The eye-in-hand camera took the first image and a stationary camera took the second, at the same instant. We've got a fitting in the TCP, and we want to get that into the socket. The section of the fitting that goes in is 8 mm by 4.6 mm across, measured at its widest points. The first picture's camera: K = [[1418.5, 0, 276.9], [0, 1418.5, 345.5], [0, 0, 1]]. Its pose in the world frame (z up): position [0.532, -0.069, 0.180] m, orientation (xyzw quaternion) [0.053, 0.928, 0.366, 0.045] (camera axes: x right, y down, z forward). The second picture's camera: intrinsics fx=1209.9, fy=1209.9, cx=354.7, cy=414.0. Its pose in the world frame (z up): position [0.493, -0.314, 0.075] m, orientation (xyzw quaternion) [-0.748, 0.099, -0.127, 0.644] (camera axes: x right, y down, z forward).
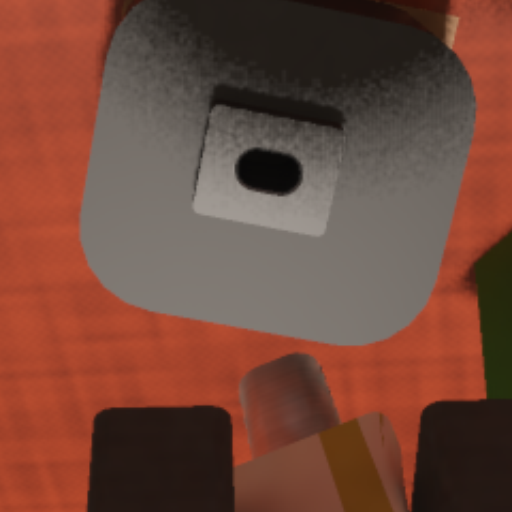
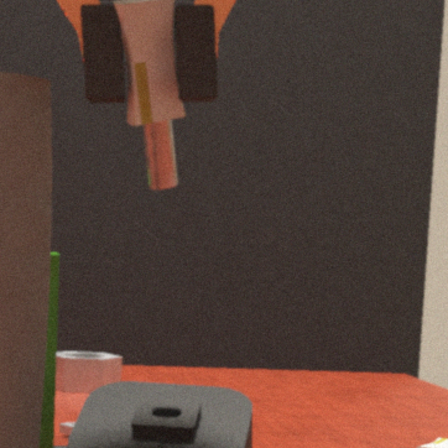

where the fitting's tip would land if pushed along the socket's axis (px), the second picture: (171, 404)
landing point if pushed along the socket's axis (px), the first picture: (256, 201)
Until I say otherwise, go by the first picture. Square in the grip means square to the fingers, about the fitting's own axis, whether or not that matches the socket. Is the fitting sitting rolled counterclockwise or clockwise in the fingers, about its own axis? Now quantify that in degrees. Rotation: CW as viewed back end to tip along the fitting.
counterclockwise, 21 deg
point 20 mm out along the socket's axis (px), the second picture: (164, 354)
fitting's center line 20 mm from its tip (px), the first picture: (307, 477)
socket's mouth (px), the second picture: (166, 412)
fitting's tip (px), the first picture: (280, 381)
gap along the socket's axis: 70 mm
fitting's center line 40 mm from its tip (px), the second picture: (148, 36)
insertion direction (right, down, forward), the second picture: [-0.05, 0.84, 0.53]
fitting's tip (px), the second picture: (163, 185)
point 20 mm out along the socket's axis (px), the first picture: (275, 206)
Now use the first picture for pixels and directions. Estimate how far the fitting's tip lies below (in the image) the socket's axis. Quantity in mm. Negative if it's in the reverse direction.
4
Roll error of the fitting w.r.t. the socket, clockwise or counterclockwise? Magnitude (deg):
counterclockwise, 33 deg
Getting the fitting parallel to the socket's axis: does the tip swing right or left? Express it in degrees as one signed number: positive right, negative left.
4
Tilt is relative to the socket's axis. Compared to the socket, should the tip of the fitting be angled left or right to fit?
Right.
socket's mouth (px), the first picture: (269, 171)
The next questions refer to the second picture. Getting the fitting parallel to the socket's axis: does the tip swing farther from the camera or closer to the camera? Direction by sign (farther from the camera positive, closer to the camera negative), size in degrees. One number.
1
